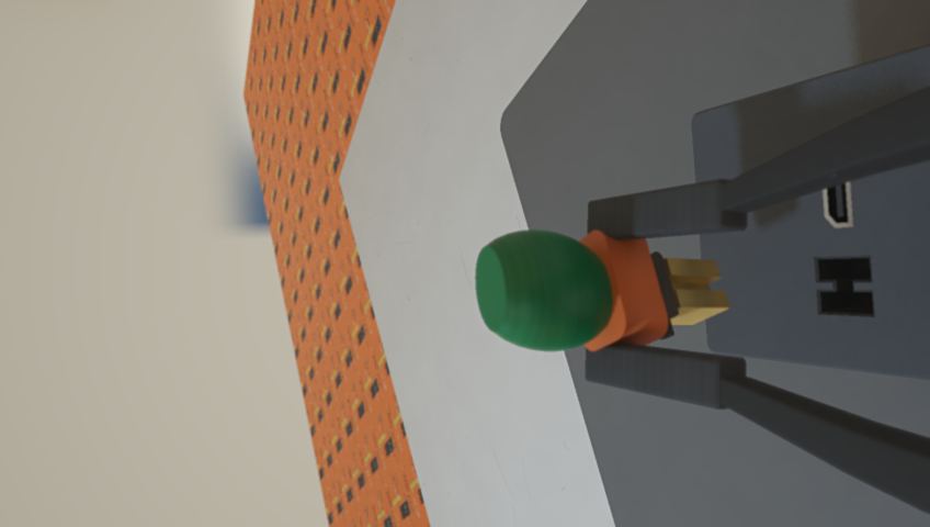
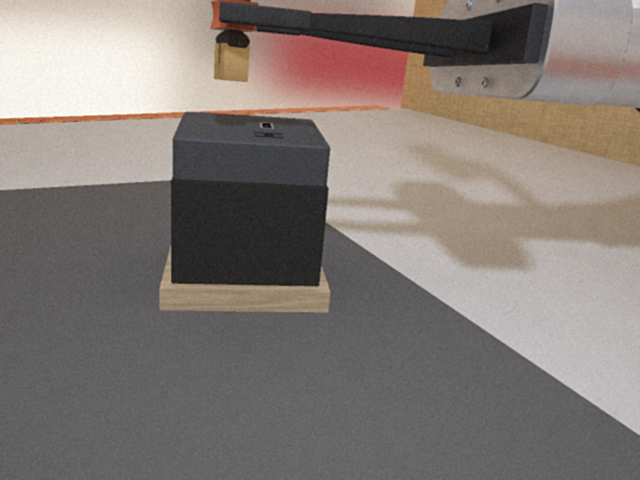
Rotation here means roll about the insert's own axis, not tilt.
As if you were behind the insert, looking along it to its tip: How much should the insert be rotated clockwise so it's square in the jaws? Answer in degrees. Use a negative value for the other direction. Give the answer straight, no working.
22

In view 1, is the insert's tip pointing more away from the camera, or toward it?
away

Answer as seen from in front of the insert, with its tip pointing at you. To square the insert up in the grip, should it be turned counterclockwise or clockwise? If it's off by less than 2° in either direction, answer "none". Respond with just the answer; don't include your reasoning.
counterclockwise

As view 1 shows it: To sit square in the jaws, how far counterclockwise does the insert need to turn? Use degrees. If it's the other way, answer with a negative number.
-22

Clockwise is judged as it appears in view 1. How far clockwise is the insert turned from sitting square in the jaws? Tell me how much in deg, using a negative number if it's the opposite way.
-22
